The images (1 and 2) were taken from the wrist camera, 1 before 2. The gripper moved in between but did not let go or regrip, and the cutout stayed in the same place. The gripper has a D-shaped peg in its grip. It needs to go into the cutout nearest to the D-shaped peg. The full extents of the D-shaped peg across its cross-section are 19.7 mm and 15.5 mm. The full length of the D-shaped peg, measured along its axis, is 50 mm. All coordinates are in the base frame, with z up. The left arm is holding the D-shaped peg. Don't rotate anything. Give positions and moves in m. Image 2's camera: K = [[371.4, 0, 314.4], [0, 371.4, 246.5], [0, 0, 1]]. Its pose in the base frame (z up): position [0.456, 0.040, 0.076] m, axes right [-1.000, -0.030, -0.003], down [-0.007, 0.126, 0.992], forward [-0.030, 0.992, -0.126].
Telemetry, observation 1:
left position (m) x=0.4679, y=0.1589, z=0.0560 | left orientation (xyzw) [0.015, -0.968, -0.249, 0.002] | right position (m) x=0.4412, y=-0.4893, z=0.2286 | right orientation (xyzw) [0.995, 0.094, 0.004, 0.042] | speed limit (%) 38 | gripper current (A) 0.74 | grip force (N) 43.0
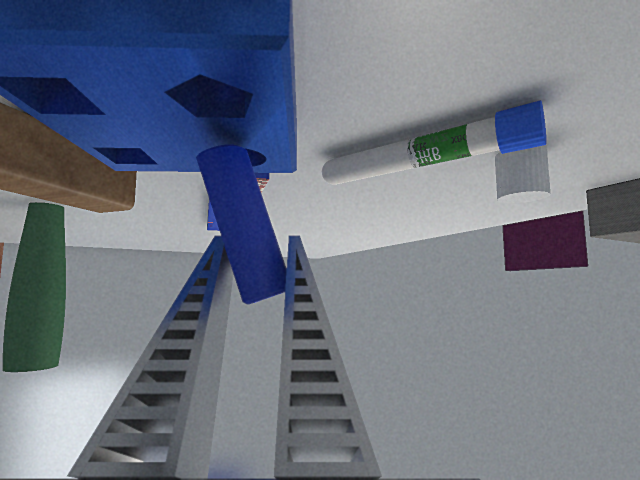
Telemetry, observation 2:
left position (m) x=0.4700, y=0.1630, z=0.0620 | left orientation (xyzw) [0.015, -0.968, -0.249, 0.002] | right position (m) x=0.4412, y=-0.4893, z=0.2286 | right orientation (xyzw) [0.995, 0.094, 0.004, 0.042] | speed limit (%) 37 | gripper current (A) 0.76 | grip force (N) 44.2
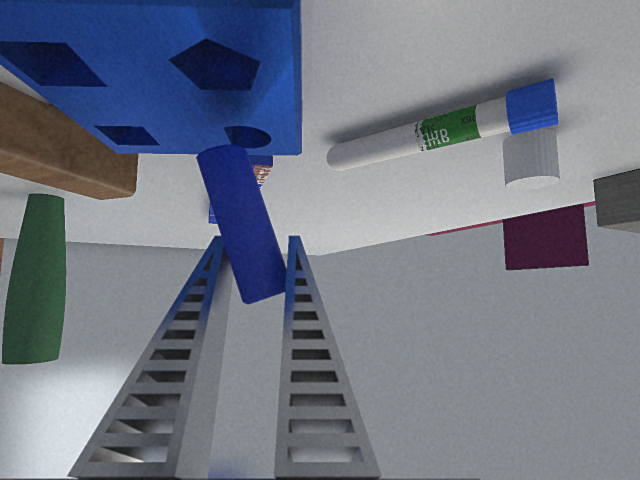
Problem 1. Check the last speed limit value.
37%

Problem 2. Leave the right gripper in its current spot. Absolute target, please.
x=0.4412, y=-0.4893, z=0.2286

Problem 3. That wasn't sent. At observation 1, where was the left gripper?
x=0.4679, y=0.1589, z=0.0560
